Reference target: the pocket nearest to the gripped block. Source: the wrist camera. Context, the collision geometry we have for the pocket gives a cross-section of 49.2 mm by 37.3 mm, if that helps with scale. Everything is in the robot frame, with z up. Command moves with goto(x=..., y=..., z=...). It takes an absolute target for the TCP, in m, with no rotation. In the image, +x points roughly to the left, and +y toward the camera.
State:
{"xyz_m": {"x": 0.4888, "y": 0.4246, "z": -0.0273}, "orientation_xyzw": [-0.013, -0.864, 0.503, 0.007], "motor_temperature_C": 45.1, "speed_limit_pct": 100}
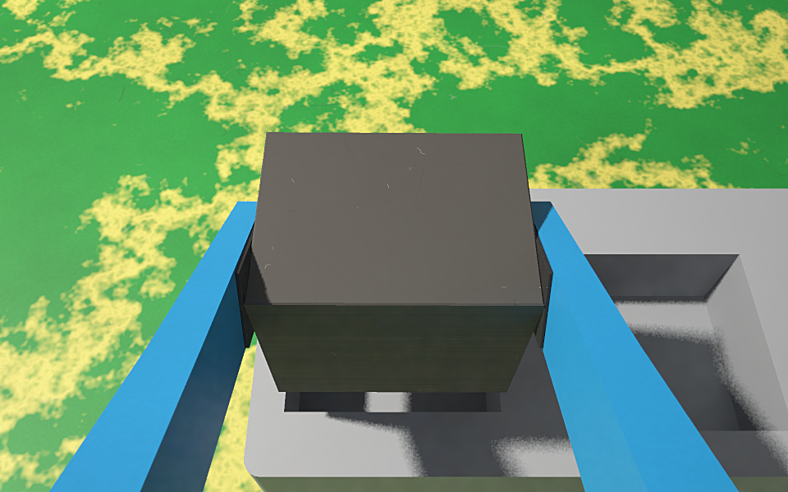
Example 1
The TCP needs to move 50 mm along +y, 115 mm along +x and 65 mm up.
goto(x=0.6038, y=0.4746, z=0.0377)
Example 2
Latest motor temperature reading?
45.1 C
